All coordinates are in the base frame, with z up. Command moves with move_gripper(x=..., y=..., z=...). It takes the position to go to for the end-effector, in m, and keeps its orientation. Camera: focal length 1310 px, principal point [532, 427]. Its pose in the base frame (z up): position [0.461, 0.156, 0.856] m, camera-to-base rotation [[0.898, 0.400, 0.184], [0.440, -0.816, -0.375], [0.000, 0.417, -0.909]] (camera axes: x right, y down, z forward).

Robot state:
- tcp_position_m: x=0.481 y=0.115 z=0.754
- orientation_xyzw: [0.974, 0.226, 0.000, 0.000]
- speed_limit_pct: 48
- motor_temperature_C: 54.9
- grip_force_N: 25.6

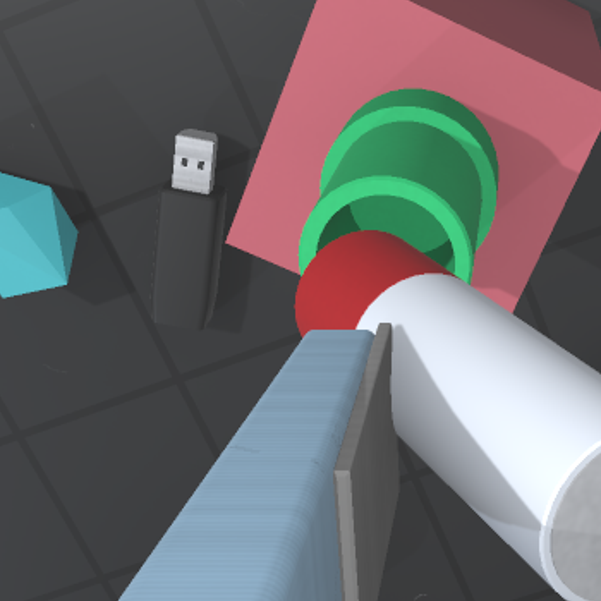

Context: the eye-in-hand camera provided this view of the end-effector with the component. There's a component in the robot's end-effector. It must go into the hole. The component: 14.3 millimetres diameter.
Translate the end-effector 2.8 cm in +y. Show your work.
Now at x=0.481 y=0.115 z=0.754
Move by x=0.000 y=0.028 z=0.000
x: 0.481 + 0.000 = 0.481
y: 0.115 + 0.028 = 0.143
z: 0.754 + 0.000 = 0.754
=> move_gripper(x=0.481, y=0.143, z=0.754)
